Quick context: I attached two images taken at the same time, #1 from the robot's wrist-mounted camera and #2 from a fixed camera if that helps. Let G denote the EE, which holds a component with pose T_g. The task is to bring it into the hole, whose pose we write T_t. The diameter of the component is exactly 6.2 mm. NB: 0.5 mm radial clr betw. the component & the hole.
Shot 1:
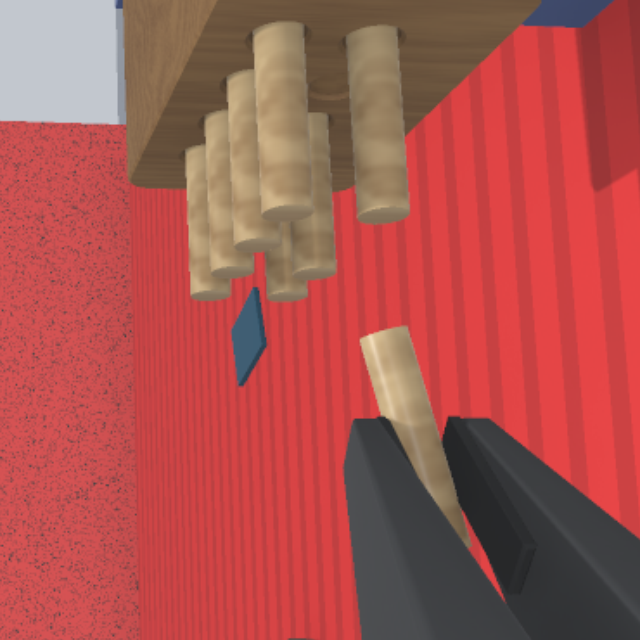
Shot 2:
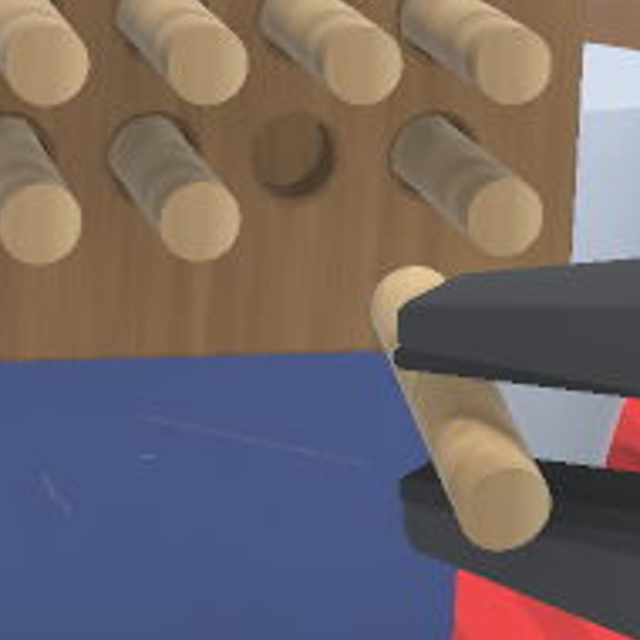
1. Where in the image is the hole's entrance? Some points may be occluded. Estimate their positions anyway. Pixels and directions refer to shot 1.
[336, 86]
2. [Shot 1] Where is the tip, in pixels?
[383, 333]
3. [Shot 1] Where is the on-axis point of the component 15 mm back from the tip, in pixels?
[415, 444]
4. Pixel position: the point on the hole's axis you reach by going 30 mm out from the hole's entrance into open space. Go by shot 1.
[349, 298]
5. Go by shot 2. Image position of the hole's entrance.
[295, 158]
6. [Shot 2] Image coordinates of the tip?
[410, 303]
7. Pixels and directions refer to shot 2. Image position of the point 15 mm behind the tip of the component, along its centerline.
[456, 403]
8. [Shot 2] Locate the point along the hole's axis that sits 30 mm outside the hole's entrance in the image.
[376, 240]
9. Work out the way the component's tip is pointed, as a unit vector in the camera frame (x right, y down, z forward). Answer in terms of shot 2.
[-0.29, -0.31, 0.91]
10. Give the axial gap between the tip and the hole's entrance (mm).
35
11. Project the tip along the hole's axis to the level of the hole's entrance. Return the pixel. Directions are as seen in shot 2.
[313, 200]
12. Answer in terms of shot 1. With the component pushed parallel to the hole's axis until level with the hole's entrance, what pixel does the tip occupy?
[366, 81]
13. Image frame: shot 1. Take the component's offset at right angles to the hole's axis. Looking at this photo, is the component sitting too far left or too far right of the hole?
It's sitting too far right.
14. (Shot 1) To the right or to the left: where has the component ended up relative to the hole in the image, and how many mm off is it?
To the right, 4 mm
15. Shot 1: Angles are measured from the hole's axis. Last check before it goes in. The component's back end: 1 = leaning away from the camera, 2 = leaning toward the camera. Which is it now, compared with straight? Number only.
1
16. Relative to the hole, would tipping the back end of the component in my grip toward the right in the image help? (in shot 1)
No
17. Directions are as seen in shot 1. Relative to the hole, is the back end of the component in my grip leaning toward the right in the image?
Yes
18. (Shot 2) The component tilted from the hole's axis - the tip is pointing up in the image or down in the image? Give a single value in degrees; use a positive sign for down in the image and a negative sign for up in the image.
-13
